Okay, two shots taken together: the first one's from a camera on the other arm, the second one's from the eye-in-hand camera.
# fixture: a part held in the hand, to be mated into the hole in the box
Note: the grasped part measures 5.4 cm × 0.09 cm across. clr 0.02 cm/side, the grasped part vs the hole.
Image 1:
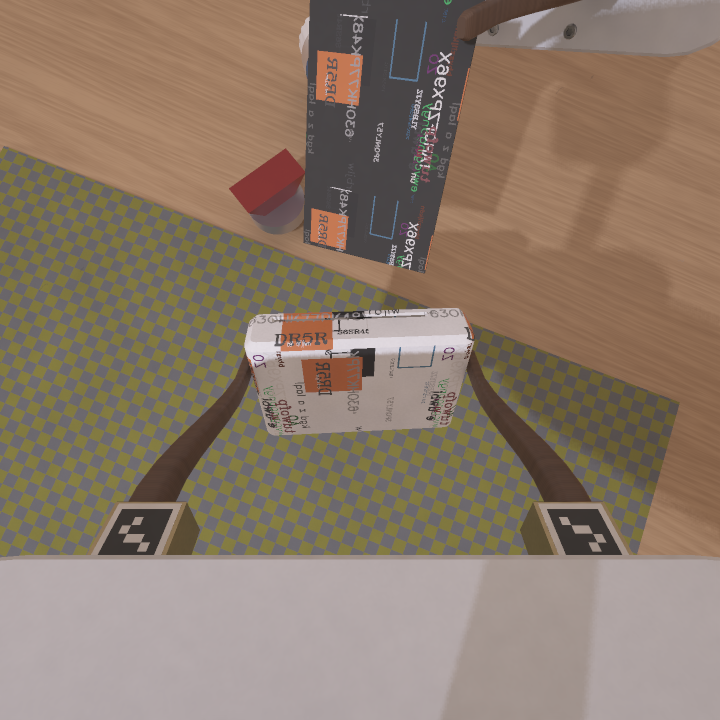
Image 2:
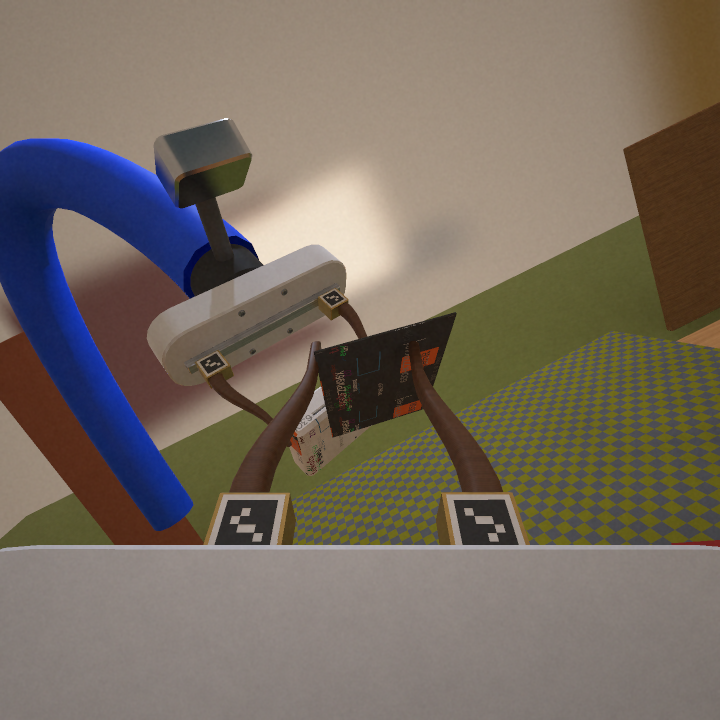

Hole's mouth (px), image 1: (350, 316)
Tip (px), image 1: (361, 257)
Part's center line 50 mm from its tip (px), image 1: (378, 115)
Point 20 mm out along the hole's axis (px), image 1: (349, 268)
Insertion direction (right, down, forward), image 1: [-0.01, 0.71, 0.71]
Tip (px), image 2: (379, 422)
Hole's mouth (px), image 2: (347, 387)
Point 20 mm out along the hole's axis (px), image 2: (345, 365)
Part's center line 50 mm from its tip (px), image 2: (383, 379)
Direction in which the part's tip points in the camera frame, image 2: [0.01, 0.51, 0.86]
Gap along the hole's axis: 5 mm
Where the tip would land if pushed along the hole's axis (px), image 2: (379, 426)
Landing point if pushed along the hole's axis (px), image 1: (361, 267)

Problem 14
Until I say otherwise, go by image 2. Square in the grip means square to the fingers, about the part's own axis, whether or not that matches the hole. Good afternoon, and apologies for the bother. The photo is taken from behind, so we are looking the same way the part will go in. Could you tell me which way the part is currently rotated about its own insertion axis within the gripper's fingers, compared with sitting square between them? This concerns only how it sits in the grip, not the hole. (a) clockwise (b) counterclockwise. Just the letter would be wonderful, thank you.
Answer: b

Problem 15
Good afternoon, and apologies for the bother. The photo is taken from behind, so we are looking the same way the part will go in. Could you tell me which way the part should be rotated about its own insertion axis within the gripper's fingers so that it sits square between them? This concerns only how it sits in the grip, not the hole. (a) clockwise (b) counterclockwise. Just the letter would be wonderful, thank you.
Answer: a

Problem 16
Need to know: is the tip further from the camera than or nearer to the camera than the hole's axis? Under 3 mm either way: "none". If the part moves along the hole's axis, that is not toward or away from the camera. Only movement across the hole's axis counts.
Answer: Nearer

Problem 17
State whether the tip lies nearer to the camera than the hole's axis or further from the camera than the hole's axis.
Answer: Nearer

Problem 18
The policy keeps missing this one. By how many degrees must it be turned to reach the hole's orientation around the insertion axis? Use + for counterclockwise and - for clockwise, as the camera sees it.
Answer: 26.1°

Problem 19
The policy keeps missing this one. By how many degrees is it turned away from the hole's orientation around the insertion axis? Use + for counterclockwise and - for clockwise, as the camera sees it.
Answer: -26.1°

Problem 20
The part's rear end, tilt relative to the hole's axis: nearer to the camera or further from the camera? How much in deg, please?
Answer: Nearer, 11.2°

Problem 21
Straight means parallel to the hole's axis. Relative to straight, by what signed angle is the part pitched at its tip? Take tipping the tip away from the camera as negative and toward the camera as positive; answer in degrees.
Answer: -11.2°

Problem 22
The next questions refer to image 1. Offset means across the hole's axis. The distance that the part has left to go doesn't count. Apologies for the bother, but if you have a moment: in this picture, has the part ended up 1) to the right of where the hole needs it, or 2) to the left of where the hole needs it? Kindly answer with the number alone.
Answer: 1

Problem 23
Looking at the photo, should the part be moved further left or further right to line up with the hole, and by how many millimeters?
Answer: Further left, 4 mm
